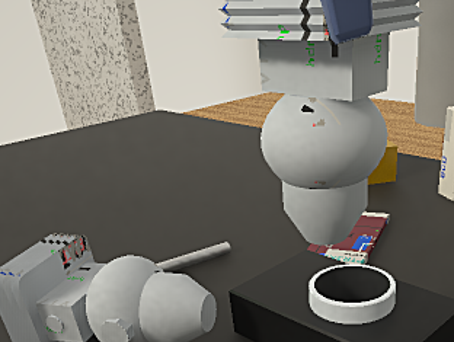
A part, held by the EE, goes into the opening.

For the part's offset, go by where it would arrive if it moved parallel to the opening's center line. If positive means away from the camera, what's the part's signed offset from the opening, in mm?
-5 mm

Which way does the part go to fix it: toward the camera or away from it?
Away from the camera, 5 mm.

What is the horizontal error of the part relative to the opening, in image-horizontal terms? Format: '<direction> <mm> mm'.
left 10 mm
